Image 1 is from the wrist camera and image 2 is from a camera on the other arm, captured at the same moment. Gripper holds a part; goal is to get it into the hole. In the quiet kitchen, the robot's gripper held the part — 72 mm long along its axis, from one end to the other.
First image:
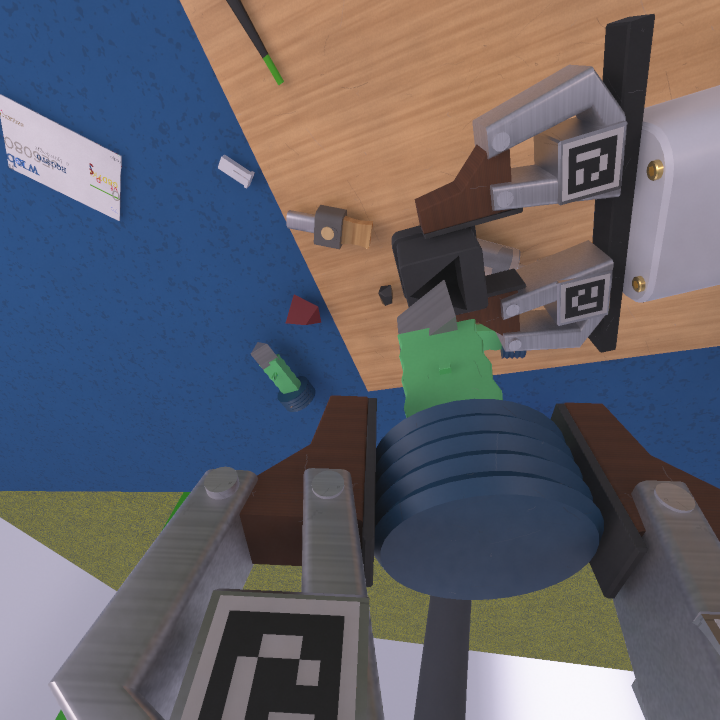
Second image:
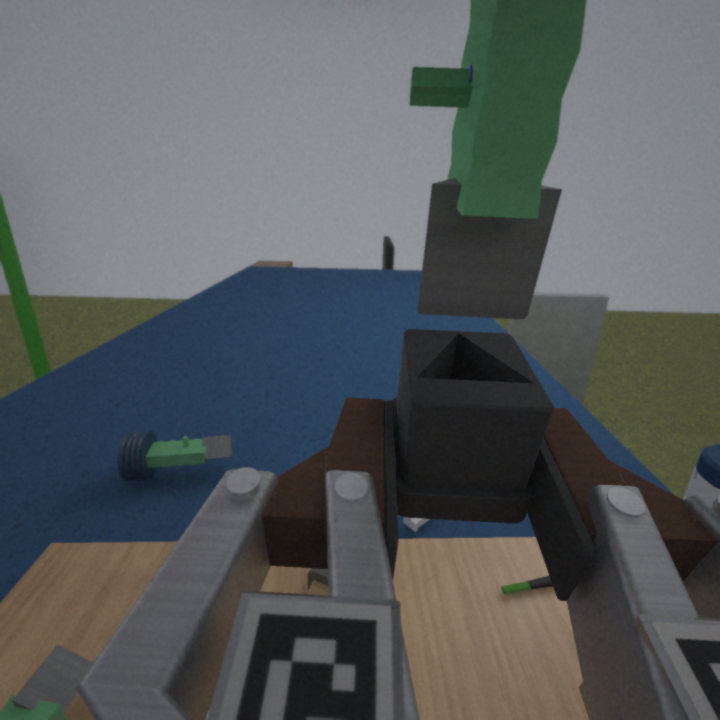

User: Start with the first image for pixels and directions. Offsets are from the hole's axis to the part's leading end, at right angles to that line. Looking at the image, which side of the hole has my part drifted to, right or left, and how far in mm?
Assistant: Left, 5.5 mm
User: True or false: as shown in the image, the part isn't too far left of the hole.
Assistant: False
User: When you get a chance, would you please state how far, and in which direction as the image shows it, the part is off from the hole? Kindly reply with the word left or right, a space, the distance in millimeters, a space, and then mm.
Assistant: left 5.5 mm
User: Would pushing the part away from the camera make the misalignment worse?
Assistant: Yes
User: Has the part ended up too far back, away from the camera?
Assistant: Yes
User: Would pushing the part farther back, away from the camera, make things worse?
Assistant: Yes
